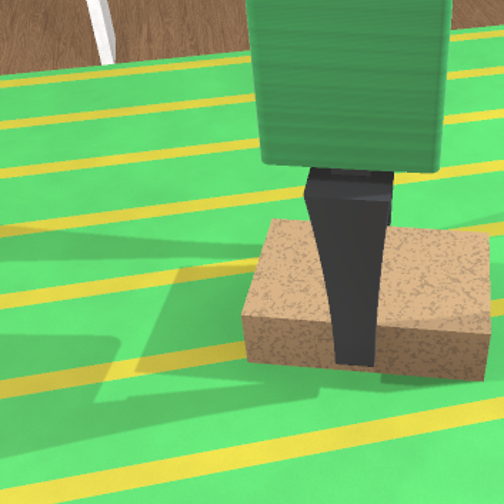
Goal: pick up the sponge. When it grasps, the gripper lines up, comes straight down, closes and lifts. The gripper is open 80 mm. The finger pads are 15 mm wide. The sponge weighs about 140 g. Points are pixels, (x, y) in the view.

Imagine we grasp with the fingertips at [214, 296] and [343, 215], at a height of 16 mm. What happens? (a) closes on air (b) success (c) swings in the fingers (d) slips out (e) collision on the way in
d
